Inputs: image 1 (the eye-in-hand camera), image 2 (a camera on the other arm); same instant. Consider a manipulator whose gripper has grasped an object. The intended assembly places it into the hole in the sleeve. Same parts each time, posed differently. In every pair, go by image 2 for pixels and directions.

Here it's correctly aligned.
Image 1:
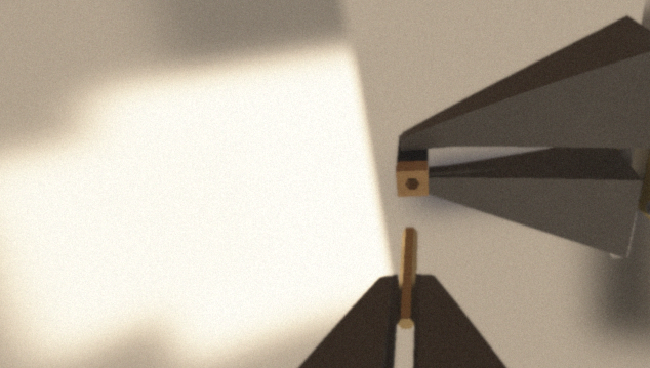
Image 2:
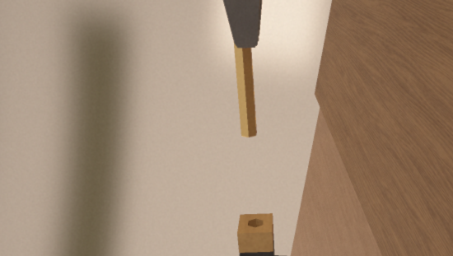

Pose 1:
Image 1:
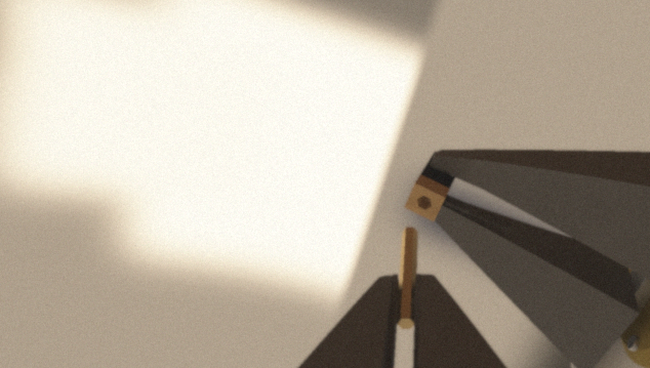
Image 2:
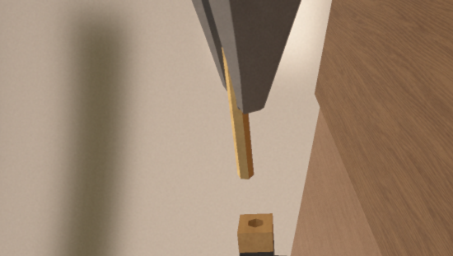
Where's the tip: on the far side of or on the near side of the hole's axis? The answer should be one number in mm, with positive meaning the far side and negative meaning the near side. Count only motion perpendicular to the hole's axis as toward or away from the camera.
-0.2
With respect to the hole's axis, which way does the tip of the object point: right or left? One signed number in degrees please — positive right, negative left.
+1
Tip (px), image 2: (245, 175)
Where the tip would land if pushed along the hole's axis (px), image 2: (249, 223)

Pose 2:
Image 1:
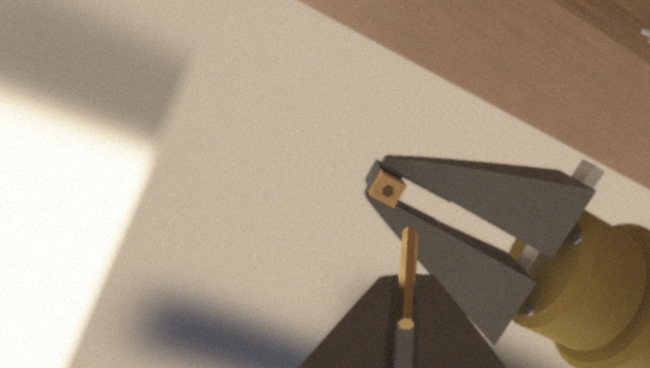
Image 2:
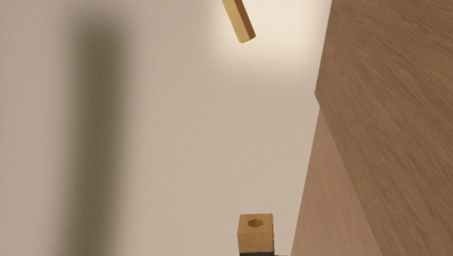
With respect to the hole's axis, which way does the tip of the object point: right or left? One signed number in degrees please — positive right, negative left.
+20
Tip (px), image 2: (248, 40)
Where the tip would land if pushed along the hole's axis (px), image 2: (260, 222)

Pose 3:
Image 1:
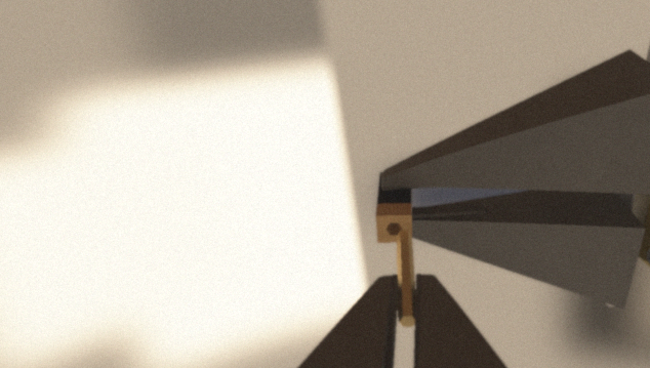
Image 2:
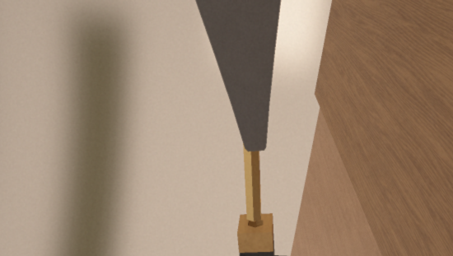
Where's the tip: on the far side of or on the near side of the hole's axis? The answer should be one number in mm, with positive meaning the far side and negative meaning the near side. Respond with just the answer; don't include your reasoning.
-2.7
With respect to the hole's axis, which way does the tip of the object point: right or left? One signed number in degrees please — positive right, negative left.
-2
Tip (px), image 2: (254, 217)
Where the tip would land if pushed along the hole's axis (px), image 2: (254, 228)

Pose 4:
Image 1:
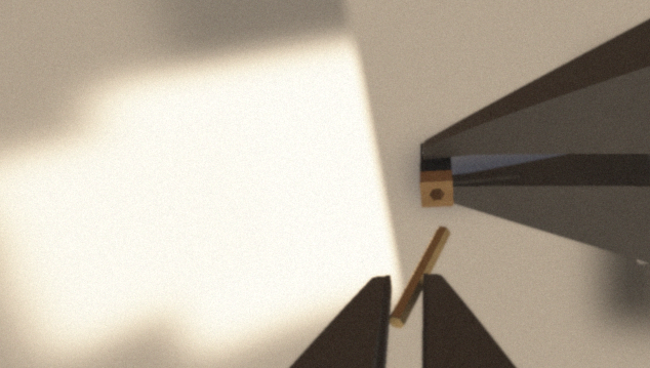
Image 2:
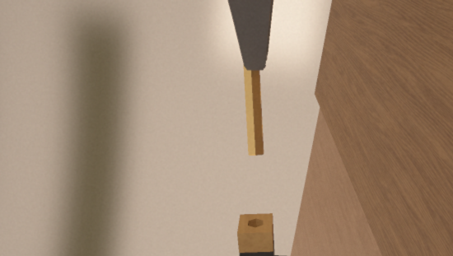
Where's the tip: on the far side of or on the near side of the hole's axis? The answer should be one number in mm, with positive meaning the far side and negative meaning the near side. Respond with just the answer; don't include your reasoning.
-1.6
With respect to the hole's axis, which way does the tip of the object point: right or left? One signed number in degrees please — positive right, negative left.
-1
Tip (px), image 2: (256, 155)
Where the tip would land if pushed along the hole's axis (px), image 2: (260, 225)
